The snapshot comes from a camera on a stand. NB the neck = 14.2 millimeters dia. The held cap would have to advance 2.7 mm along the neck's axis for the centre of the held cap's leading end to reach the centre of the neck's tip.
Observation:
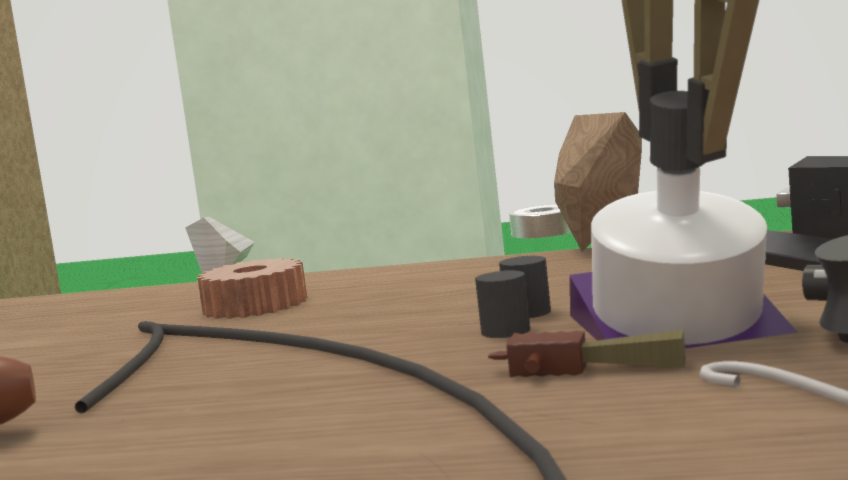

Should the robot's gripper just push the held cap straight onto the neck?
Yes. It's lined up and straight, so guide it straight on.
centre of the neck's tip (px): (678, 167)
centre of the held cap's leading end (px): (677, 160)
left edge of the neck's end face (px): (656, 167)
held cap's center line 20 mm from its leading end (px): (678, 103)
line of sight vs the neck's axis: 68 degrees
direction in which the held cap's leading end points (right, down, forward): [0.08, 0.90, 0.43]
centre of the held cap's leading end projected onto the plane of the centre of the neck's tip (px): (677, 167)
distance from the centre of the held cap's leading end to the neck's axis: 0.0002 m
